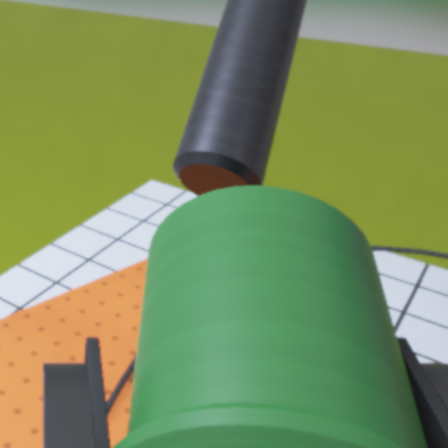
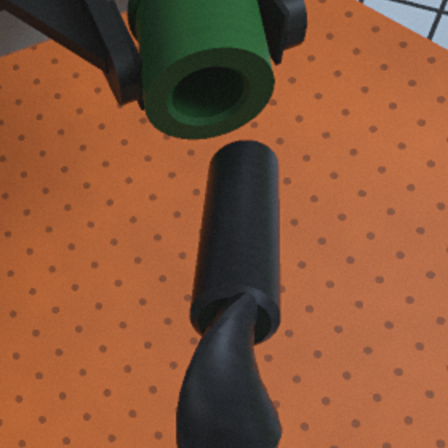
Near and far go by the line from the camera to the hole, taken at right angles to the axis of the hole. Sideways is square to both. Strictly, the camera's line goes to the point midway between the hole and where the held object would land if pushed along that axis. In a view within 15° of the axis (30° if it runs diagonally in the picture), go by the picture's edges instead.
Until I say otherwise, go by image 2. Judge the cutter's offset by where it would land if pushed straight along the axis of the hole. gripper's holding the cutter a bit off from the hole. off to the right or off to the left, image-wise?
to the right
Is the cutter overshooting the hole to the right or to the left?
right
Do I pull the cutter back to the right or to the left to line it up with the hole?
left
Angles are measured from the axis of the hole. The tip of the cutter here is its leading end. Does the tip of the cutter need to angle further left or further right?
Further left
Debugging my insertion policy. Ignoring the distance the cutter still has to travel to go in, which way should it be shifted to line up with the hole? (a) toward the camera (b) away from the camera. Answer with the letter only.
a
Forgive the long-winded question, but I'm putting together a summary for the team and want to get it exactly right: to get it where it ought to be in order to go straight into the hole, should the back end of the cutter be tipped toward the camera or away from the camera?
Away
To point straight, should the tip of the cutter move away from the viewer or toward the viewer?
toward
